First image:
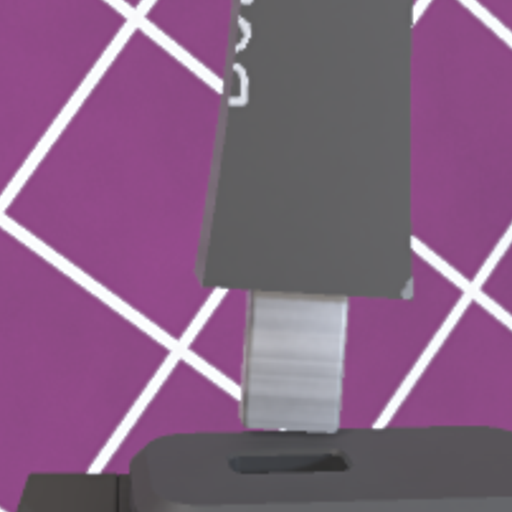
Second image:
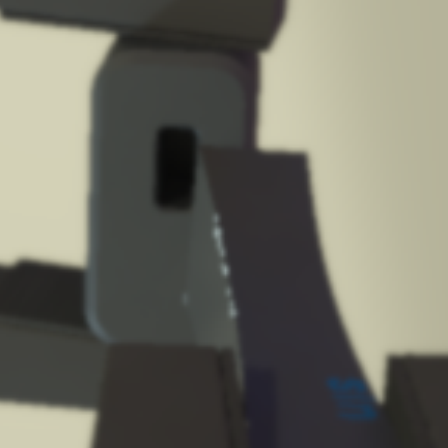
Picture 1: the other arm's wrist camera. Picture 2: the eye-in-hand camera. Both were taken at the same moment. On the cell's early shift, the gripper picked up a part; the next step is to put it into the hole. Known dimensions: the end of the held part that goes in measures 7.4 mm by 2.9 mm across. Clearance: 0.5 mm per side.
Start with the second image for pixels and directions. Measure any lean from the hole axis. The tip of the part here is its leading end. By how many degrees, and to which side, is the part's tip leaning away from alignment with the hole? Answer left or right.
7.3 degrees, left

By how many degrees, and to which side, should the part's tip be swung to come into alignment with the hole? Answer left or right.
7.3 degrees, right

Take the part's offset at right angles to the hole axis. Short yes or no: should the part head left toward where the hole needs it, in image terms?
Yes

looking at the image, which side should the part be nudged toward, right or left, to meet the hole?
left

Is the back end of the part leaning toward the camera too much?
No
